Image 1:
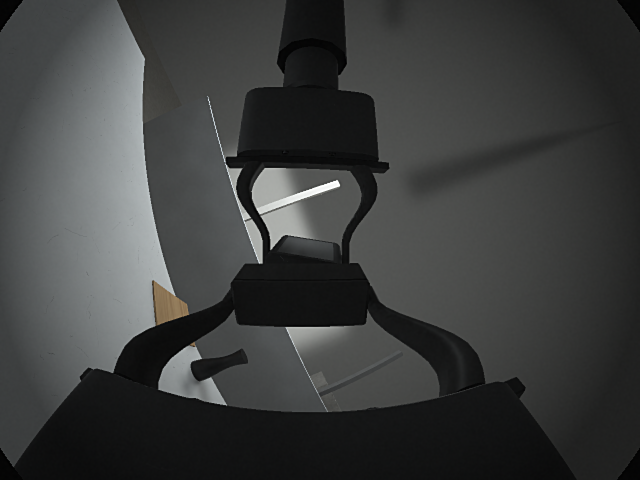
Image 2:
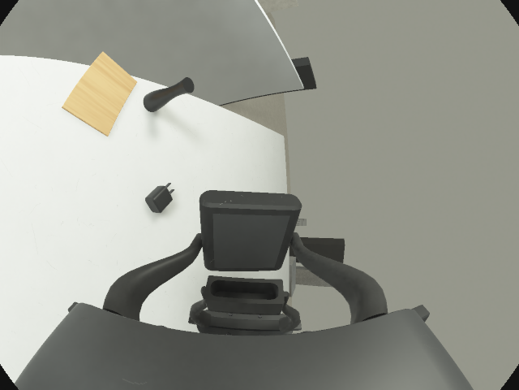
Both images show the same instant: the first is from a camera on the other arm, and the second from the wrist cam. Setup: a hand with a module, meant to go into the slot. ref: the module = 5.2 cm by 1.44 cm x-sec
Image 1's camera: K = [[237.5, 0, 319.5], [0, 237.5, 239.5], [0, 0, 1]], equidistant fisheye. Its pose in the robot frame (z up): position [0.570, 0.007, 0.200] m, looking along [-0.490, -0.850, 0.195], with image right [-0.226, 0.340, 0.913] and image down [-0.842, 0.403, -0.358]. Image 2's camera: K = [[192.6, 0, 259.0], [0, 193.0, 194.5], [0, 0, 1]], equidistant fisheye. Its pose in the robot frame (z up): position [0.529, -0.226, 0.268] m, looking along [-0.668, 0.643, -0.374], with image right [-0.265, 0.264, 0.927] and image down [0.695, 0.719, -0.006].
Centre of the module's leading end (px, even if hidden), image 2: [243, 264]
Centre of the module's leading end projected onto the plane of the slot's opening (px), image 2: [244, 286]
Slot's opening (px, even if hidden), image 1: [301, 284]
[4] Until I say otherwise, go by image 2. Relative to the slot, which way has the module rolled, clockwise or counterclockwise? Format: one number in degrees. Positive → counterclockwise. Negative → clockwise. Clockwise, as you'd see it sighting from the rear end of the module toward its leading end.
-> 8.2
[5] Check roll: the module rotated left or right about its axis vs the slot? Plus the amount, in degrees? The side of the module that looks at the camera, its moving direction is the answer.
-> 8.2° right
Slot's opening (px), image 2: [244, 290]
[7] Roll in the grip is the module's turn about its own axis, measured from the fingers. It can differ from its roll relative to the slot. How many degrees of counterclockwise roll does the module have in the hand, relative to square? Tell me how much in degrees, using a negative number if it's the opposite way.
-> 6.2
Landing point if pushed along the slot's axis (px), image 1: [301, 289]
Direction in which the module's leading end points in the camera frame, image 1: [-0.05, 0.25, -0.97]
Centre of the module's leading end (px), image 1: [302, 269]
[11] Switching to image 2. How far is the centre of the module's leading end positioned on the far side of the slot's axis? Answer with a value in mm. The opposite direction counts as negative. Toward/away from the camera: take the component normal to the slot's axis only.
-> 3.3
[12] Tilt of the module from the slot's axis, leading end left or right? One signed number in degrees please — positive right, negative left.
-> -5.2
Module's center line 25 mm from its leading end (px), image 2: [247, 237]
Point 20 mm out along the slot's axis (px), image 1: [302, 269]
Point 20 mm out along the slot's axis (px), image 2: [243, 276]
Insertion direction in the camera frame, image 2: [-0.04, 0.85, 0.53]
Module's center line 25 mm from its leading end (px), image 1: [306, 256]
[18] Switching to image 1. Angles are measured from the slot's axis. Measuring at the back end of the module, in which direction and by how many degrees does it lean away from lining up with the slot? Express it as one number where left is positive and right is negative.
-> -5.2°
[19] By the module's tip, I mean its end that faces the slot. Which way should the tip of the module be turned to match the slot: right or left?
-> Right
